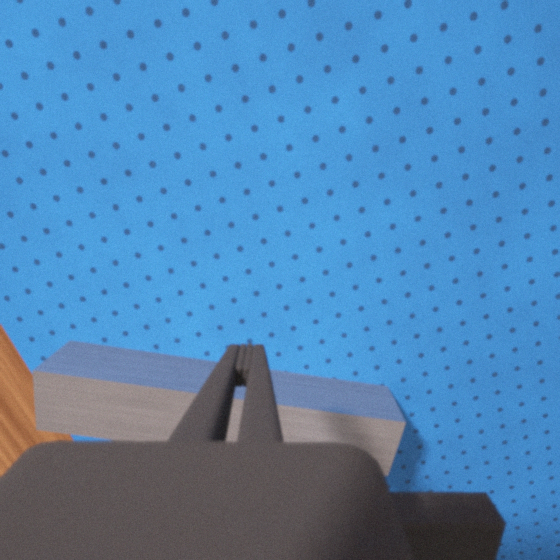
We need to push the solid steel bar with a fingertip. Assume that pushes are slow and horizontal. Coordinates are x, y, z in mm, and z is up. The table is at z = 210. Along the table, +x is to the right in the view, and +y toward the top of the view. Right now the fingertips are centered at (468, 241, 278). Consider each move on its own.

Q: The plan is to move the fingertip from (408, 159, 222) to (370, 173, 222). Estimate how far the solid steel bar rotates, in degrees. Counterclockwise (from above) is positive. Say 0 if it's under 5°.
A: 0

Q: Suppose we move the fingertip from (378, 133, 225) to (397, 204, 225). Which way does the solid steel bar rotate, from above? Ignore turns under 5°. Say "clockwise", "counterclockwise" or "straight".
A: clockwise
